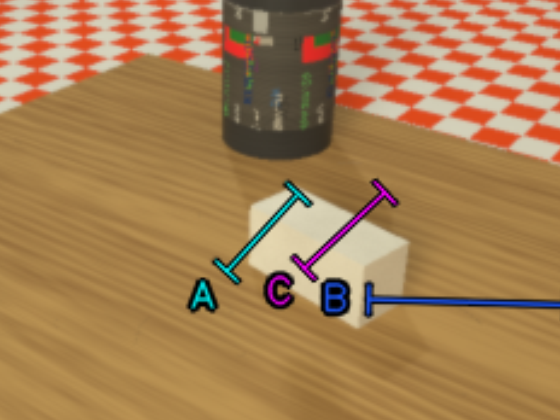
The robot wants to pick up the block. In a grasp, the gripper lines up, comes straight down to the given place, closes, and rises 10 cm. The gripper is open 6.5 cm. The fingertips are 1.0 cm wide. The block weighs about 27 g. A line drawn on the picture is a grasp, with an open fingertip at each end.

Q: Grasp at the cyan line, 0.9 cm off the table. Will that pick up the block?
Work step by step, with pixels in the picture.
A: Open fingertips: (226, 271) and (298, 193)
Way in: clear.
The fingers overlap it by 1.6 cm from their tips.
They meet a corner or a slope.
That's too steep for friction to hold.
Answer: No
